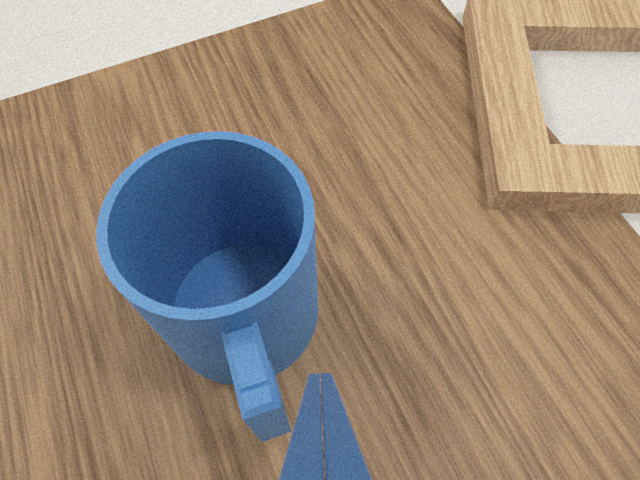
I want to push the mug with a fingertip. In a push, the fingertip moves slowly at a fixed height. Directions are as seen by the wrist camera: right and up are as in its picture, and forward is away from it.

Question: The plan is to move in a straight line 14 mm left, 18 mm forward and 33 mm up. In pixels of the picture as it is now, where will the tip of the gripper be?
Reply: [279, 270]

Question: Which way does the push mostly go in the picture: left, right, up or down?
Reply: up

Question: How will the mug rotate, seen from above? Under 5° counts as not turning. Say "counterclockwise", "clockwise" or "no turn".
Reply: counterclockwise

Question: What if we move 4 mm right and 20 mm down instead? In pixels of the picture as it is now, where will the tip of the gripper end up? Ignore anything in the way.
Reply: [333, 440]

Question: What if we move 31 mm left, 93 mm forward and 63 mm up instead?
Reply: [258, 201]

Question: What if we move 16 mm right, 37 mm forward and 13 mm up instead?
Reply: [361, 319]

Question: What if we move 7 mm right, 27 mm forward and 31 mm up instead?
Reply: [339, 275]

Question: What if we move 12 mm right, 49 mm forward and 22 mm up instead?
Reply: [349, 292]

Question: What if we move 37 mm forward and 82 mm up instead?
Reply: [320, 141]
